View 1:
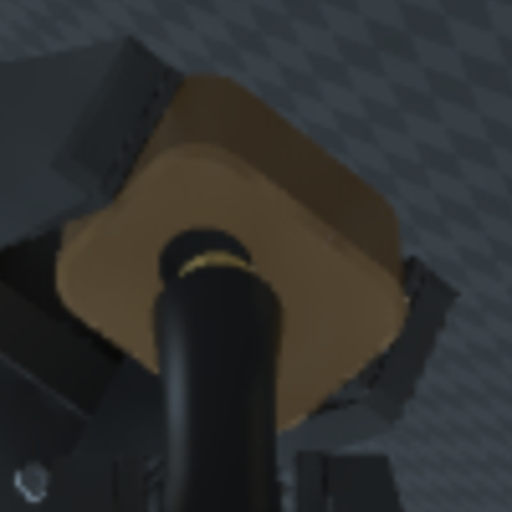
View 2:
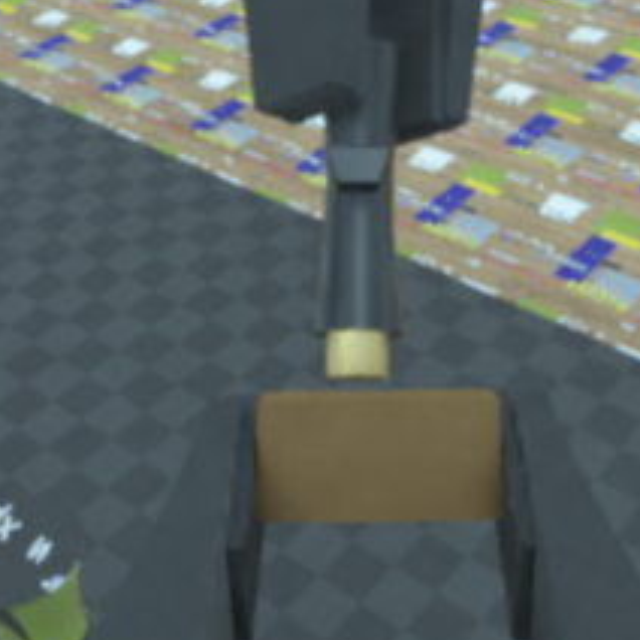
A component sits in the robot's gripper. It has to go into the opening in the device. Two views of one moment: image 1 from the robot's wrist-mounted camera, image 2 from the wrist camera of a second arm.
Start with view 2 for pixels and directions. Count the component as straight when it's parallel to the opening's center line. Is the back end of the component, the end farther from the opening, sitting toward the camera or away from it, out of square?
Away from it
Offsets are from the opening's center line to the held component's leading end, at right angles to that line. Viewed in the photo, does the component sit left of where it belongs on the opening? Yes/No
No
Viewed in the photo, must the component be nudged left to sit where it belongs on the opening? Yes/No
Yes
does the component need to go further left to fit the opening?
yes
